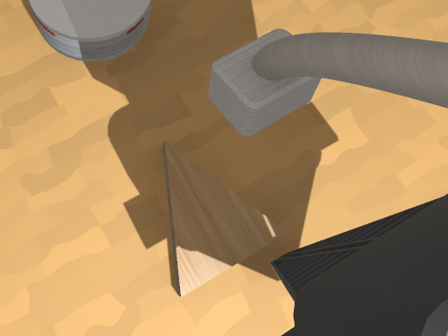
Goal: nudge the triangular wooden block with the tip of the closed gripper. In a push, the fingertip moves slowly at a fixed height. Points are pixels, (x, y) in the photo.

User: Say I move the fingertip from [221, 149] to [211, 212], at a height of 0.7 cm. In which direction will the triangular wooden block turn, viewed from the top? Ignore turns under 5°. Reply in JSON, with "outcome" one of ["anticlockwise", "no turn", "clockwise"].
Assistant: {"outcome": "no turn"}
